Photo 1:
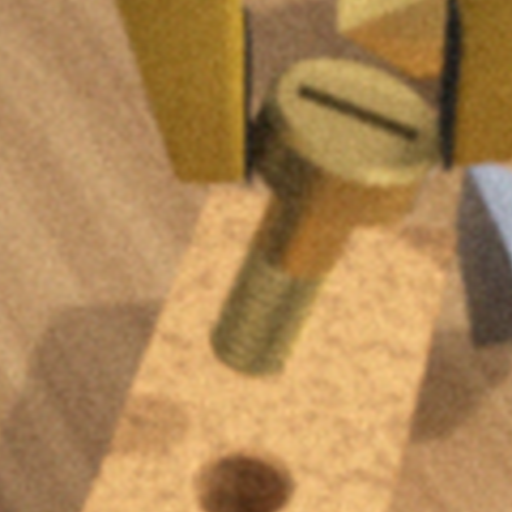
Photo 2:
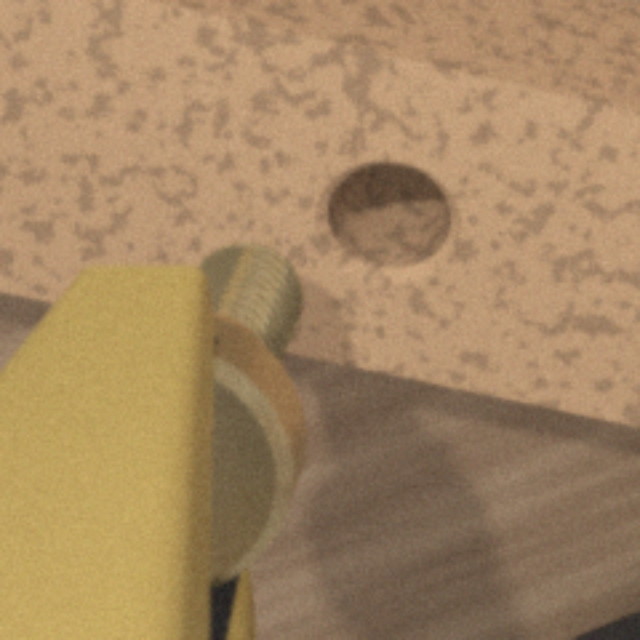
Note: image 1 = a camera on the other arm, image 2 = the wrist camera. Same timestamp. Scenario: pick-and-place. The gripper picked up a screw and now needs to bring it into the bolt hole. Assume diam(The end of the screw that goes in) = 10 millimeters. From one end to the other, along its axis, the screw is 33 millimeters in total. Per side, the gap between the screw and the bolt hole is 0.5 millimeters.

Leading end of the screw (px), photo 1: (248, 350)
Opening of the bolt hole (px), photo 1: (239, 483)
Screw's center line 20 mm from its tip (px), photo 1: (311, 214)
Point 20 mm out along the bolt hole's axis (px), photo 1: (257, 356)
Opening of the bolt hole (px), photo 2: (388, 223)
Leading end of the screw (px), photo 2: (247, 294)
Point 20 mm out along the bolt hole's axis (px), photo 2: (359, 363)
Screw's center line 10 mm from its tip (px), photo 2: (222, 342)
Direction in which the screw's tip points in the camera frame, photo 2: [0.01, -0.20, 0.98]
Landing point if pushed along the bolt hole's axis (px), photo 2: (268, 221)
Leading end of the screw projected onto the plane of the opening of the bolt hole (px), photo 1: (239, 418)
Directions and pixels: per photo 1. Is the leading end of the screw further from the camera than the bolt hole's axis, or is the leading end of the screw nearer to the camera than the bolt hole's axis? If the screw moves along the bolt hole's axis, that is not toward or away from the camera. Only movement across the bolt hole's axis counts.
Further
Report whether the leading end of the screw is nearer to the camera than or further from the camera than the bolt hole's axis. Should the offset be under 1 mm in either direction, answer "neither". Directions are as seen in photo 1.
Further
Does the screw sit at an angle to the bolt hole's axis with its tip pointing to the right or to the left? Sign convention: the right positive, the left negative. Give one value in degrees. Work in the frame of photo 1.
-14
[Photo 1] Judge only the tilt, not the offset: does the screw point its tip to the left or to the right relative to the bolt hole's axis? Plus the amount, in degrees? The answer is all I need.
Left, 14°
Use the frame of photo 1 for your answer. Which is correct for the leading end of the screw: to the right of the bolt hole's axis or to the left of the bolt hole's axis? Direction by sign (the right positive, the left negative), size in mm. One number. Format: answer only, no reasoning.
-1.1
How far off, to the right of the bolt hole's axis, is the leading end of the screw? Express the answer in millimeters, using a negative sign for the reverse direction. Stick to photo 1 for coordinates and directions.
-1.1
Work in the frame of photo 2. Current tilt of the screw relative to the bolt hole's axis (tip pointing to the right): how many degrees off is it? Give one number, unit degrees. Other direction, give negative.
+4
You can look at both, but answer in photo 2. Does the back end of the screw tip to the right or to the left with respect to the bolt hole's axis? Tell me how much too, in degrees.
Left, 4°
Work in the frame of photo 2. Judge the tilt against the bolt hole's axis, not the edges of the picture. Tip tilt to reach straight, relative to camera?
13° toward the camera.
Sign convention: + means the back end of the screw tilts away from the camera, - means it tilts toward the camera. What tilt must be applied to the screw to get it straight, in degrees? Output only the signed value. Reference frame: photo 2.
+13
